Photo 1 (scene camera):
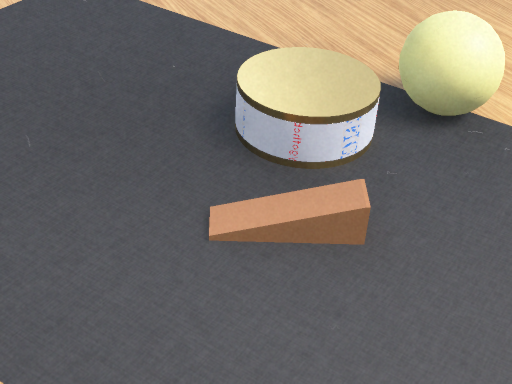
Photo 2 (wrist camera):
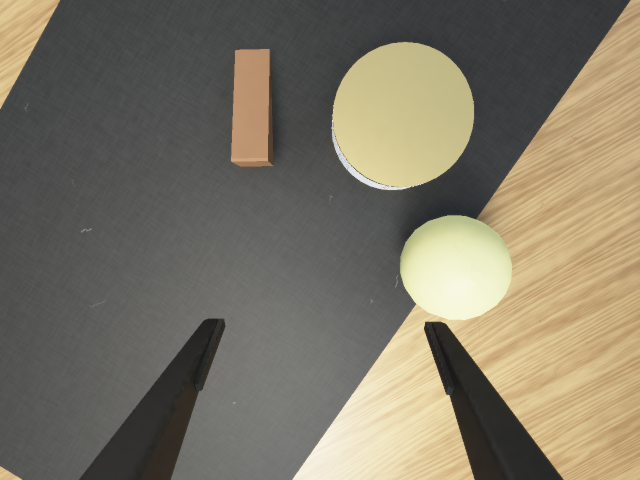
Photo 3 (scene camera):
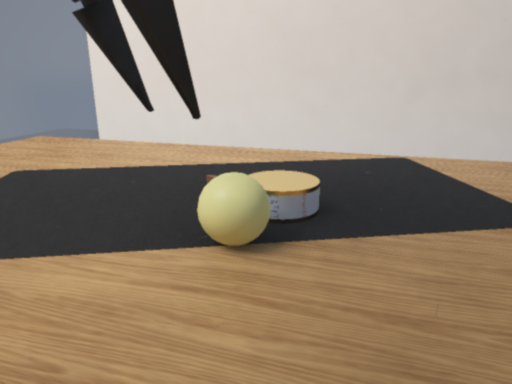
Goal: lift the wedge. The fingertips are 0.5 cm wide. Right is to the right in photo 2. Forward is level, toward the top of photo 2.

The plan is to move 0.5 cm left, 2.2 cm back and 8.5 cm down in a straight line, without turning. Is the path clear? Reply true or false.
true
